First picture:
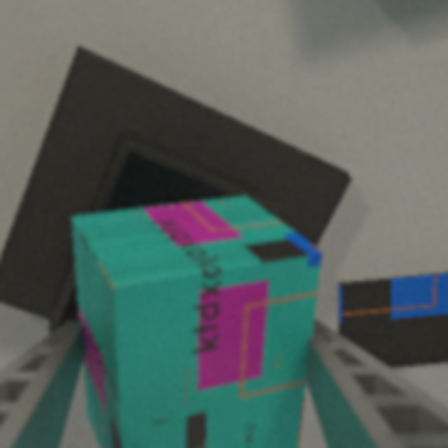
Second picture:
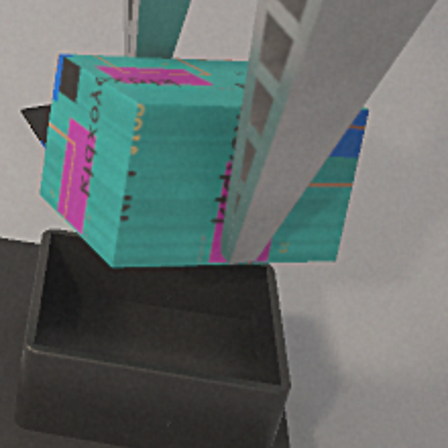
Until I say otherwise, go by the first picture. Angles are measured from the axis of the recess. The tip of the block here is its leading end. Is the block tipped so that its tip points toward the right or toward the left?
Its tip points toward the left.
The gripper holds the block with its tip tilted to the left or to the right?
The tip is tilted to the left.
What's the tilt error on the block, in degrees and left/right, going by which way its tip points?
13° left
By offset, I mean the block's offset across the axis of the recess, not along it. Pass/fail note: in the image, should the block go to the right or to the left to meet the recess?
To the right
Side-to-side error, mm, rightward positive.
-2 mm
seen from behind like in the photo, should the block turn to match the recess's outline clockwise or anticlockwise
clockwise
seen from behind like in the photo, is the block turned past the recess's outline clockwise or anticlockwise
anticlockwise
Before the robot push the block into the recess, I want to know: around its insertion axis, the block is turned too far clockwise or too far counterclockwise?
Too far counterclockwise
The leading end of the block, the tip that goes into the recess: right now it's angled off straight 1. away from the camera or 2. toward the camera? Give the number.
2
